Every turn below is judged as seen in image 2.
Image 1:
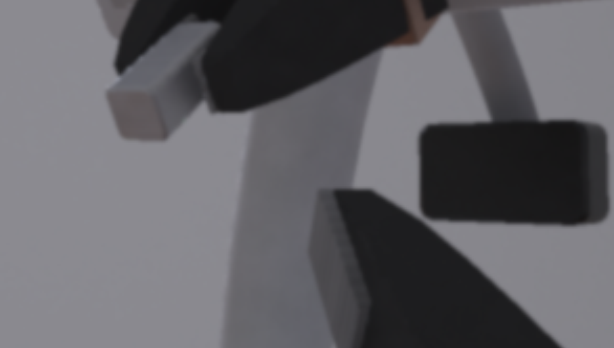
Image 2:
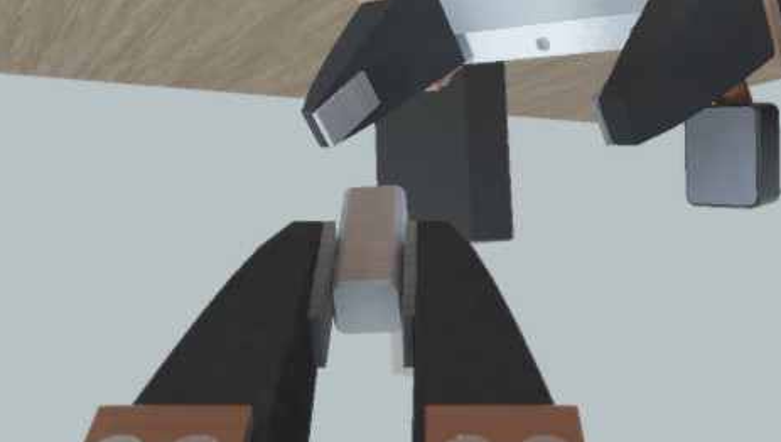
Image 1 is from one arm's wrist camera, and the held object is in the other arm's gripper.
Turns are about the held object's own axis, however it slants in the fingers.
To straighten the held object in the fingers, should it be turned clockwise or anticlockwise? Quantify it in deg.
3° clockwise

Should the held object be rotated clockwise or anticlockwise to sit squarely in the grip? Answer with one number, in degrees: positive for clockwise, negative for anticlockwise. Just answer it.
3

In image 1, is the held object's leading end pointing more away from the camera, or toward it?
toward
